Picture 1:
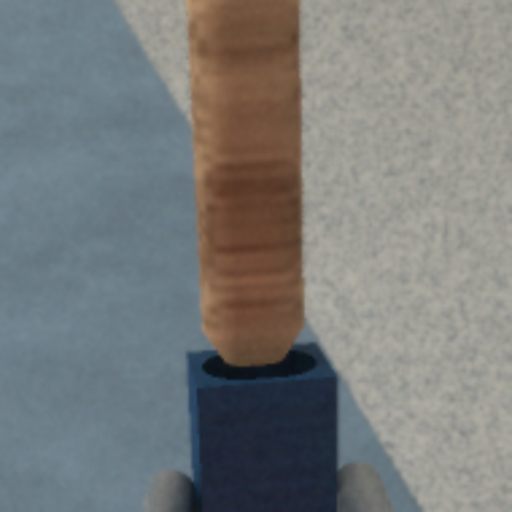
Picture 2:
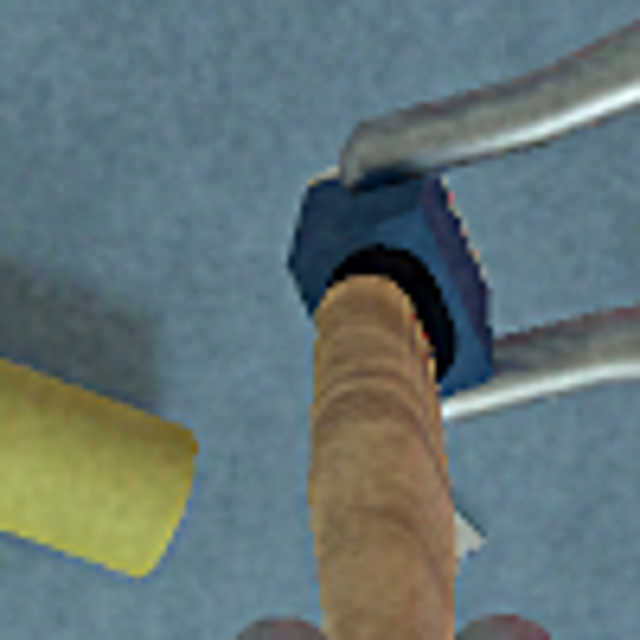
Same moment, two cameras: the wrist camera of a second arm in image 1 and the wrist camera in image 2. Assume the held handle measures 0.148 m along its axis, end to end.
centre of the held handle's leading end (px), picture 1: (254, 357)
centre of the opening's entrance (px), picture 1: (259, 364)
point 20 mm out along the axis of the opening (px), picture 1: (255, 197)
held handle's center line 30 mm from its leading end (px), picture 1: (246, 104)
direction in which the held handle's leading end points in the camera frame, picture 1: [0.04, 0.93, 0.37]
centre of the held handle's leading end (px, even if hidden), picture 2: (374, 333)
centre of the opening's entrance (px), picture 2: (391, 321)
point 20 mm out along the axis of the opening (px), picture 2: (386, 379)
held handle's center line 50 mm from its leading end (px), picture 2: (381, 500)
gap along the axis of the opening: 0.2 mm
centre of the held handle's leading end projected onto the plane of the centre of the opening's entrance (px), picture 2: (374, 333)
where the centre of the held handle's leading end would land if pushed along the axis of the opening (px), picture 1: (254, 359)

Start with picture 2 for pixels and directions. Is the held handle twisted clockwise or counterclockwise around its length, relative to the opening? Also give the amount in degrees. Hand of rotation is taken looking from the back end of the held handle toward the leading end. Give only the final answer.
counterclockwise, 1°

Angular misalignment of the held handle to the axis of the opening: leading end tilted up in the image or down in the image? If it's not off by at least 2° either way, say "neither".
neither

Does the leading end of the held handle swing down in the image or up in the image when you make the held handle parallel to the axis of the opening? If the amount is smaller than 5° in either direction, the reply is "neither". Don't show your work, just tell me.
neither

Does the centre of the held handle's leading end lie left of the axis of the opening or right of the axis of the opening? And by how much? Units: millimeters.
left, 1.4 mm

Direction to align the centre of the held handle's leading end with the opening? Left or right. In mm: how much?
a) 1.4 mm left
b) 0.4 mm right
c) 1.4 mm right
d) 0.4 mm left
c

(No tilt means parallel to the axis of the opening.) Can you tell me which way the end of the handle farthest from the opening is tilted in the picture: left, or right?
Right

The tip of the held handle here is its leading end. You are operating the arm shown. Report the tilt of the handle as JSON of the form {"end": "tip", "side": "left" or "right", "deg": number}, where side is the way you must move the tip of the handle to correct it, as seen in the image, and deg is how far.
{"end": "tip", "side": "right", "deg": 2}
